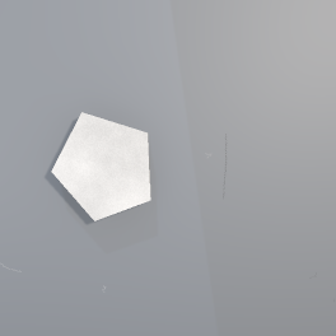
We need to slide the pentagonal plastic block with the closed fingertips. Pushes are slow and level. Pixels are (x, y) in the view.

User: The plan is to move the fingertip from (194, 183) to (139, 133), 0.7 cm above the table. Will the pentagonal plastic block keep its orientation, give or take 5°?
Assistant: No.
